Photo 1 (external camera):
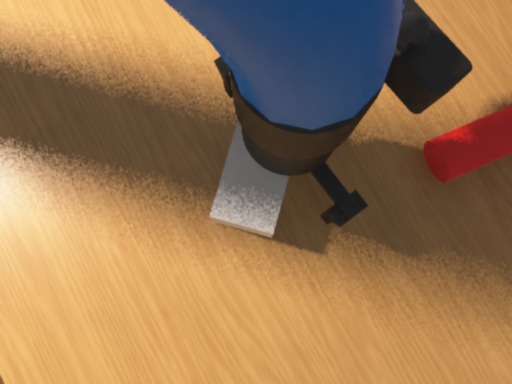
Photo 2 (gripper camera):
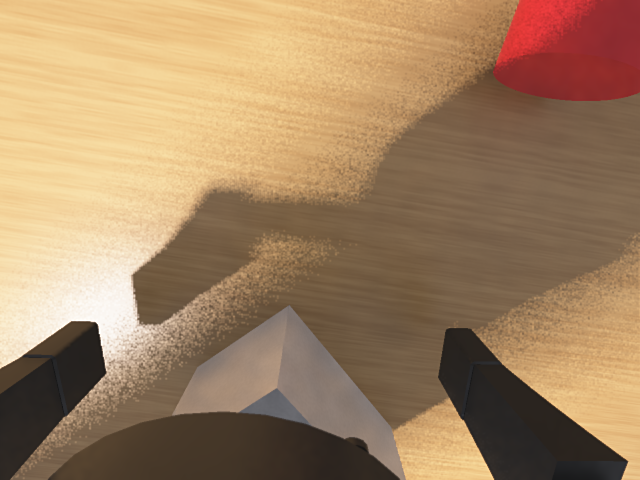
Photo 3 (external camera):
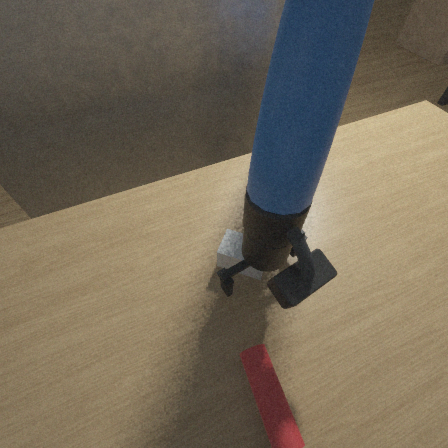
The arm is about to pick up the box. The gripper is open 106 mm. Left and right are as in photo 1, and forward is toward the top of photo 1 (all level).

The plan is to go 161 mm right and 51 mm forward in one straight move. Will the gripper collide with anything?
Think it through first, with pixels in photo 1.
Path of the gripper's tip: [285, 148] to [504, 79]
Height above the table: 15 mm to 15 mm
After 72 mm, a finger hits the rod at [443, 177].
Answer: Yes
